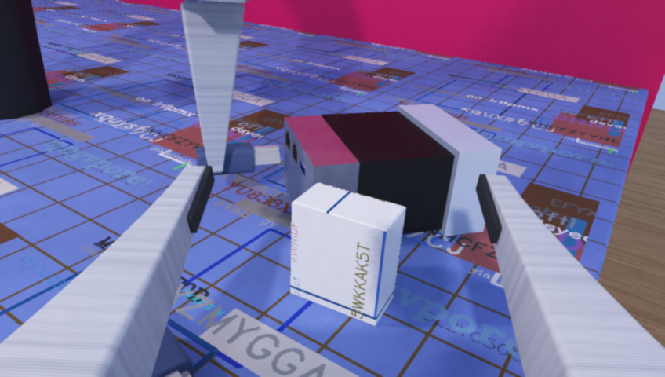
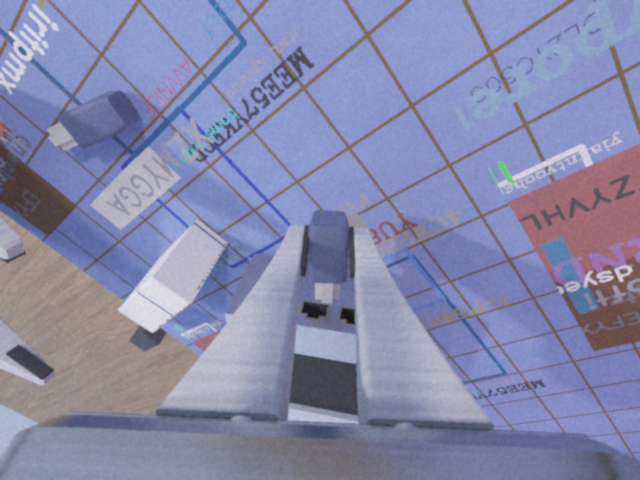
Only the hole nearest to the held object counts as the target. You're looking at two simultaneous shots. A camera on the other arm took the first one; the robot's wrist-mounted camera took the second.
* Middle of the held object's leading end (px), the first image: [278, 155]
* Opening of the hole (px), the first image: [294, 153]
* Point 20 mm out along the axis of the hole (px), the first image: [259, 155]
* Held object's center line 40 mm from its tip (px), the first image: [207, 160]
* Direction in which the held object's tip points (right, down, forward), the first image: [0.96, -0.09, 0.28]
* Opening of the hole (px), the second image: [314, 308]
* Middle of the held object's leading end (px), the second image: [327, 295]
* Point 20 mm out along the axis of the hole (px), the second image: [314, 280]
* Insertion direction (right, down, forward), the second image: [-0.01, 0.78, 0.63]
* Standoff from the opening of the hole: 8.5 mm
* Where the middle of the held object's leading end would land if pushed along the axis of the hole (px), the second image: [326, 306]
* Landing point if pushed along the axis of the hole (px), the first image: [292, 154]

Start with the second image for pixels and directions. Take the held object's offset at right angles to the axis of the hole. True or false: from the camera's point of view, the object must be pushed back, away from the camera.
False

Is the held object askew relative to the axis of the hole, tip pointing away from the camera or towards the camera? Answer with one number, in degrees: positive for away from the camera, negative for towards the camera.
0

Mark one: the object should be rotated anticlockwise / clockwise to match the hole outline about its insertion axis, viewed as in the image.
clockwise

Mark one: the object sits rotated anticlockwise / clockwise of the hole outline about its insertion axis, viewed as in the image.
anticlockwise
